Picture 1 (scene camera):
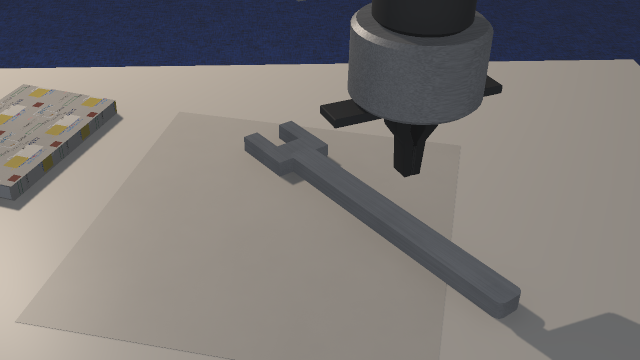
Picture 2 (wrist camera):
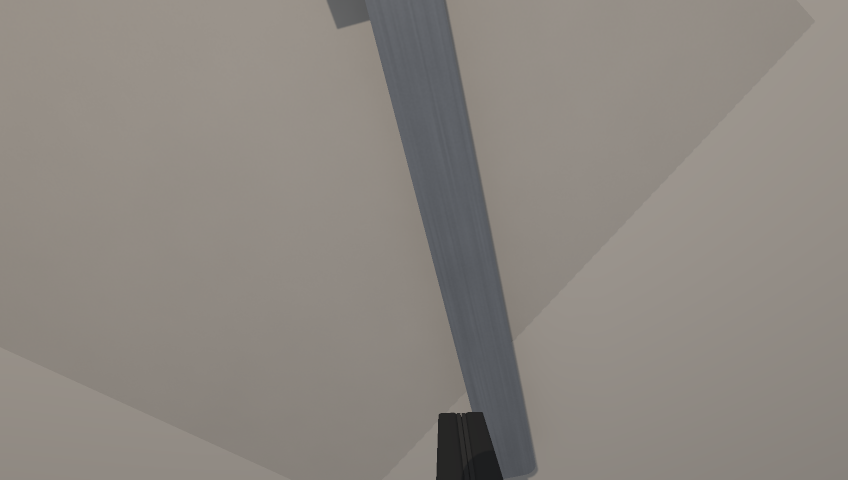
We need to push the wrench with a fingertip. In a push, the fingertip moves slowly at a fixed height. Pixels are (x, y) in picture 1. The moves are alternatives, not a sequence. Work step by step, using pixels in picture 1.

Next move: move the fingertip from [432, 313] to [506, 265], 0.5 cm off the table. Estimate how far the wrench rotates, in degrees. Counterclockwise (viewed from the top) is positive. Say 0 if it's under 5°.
Center of mass: [360, 199]
Looking along the push, its line passes 11.7 cm right of the center of mass.
Pushing on the right turns it counterclockwise.
Answer: 16

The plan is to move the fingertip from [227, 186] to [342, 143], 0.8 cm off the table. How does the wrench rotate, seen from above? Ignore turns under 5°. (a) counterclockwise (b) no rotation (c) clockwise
Center of mass: [360, 199]
Looking along the push, its line passes 7.1 cm left of the center of mass.
Pushing on the left turns it clockwise.
Answer: c
